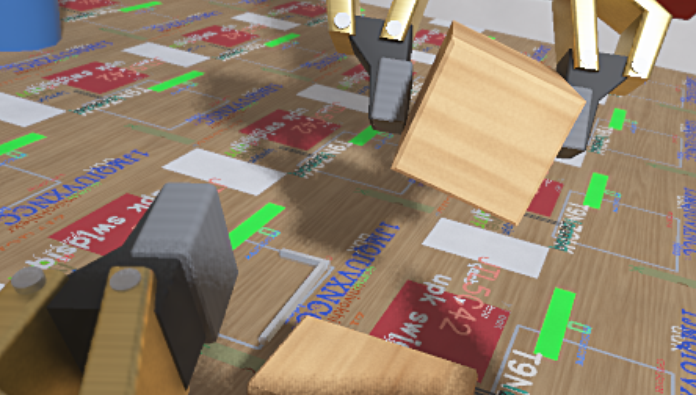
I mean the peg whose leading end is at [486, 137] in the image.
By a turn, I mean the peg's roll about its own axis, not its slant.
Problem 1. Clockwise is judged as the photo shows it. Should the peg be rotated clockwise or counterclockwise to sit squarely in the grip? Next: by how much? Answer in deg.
Counterclockwise, 17°
